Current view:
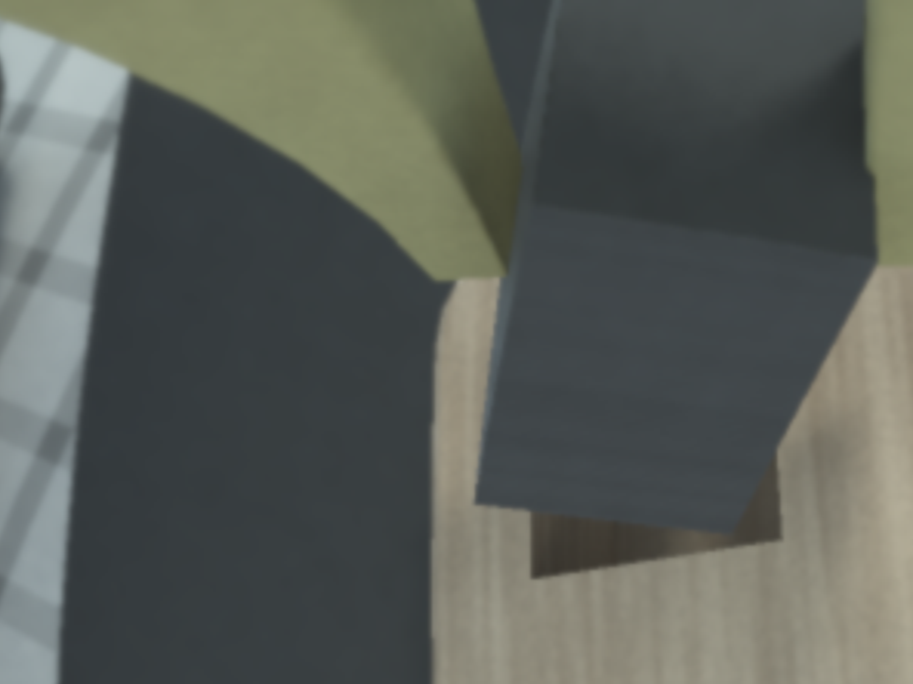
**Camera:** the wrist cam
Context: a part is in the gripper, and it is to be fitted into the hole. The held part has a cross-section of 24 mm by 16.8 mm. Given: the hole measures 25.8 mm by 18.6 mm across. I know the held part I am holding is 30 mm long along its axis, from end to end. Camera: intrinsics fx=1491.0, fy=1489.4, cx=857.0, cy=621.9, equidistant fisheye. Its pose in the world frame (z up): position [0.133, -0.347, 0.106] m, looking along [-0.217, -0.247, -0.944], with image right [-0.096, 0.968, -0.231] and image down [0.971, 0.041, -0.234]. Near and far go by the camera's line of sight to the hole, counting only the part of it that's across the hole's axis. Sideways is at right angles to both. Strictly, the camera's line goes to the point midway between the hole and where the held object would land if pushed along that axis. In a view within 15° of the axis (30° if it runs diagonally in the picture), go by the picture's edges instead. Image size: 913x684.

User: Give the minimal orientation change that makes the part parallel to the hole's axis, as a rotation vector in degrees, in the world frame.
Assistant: [30, 13, 0]
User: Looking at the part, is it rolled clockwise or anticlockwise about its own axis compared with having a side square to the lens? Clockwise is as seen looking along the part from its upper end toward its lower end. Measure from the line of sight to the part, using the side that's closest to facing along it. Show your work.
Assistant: Across its lower end, its midline runs from (491, 348) to (734, 380)
Square to the camera, that would run from (496, 328) to (731, 400)
So it's rolled about 11° anticlockwise
Final answer: anticlockwise
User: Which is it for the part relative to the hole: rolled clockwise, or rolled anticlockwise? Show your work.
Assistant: Across its lower end, its midline runs from (491, 348) to (734, 380)
Matched to the hole, that would run from (490, 354) to (734, 374)
So it's rolled about 4° clockwise
Final answer: clockwise
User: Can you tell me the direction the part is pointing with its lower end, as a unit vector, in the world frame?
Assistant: [0.22, -0.50, -0.84]
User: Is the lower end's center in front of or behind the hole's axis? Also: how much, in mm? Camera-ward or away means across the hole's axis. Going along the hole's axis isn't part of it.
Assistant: 0.5 mm in front
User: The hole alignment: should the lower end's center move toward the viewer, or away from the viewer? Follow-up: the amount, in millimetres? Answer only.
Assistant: 0.5 mm away
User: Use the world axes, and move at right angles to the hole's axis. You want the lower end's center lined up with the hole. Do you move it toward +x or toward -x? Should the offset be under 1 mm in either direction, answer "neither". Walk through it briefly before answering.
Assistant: Move to the right ≈ 0.4 mm, along [-0.74, 0.67, 0.00]
Move away from the viewer ≈ 0.5 mm, along [-0.67, -0.74, 0.00]
x: 0.4 × -0.74 + 0.5 × -0.67 = -0.6 mm
Final answer: neither
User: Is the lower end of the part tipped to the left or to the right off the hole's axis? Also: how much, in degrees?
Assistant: 30 deg left
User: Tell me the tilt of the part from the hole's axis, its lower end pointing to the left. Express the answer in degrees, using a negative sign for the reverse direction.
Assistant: 30
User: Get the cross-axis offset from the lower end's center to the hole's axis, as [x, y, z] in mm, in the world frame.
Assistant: [-0.7, -0.1, 0.0]
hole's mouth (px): (646, 389)
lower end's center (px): (613, 364)
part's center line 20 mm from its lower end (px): (674, 177)
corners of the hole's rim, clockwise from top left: (530, 260), (761, 210), (782, 540), (531, 580)
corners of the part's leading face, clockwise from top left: (509, 210), (737, 244), (731, 535), (473, 505)
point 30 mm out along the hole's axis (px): (453, 187)
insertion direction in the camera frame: [0.23, 0.23, 0.94]
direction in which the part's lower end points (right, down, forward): [-0.31, 0.39, 0.87]
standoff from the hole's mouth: 6.4 mm
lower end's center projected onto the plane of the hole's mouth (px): (647, 398)
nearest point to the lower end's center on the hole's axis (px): (613, 355)
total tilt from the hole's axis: 33 deg
